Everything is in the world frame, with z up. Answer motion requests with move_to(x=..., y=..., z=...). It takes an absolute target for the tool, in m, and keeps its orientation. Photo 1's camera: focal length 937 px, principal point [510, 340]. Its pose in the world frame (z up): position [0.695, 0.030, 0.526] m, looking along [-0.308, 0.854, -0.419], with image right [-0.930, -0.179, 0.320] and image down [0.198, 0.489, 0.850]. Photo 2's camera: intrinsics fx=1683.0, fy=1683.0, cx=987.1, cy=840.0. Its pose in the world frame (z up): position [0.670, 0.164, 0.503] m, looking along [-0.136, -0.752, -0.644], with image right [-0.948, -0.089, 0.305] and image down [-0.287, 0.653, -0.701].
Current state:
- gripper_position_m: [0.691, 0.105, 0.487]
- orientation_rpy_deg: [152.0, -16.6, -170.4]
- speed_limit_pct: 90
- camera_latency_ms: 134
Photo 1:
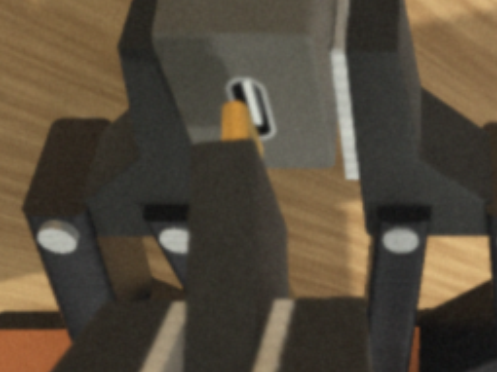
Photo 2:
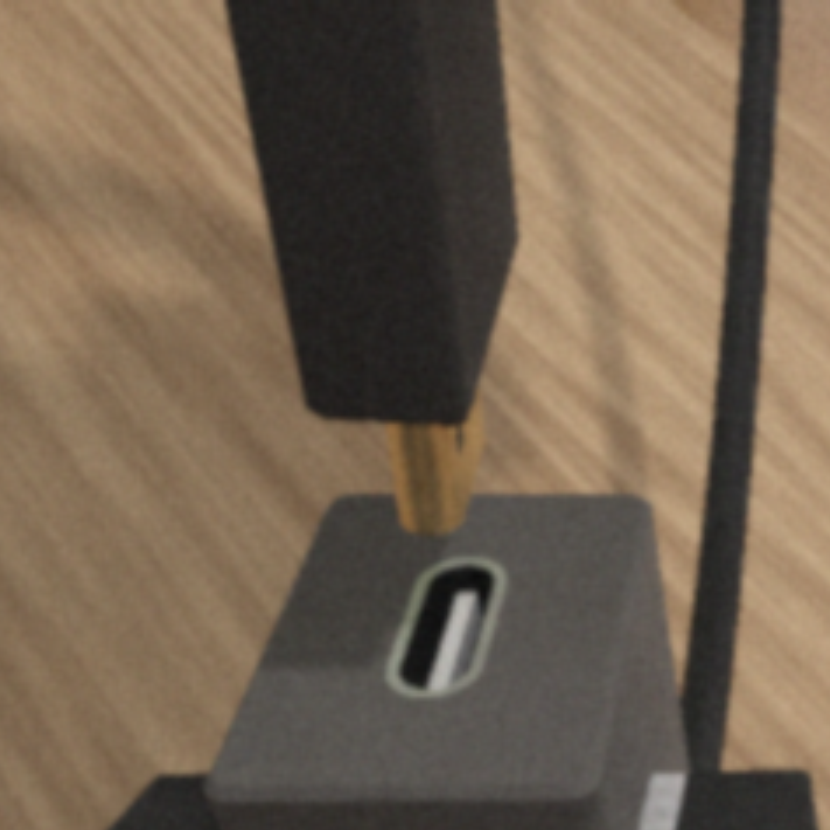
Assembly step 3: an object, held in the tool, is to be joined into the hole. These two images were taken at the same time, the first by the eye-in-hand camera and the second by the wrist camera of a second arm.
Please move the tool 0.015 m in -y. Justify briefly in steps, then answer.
Now at [0.691, 0.105, 0.487]
Move by [0.000, -0.015, 0.000]
x: 0.691 + 0.000 = 0.691
y: 0.105 - 0.015 = 0.090
z: 0.487 + 0.000 = 0.487
=> move_to(x=0.691, y=0.090, z=0.487)
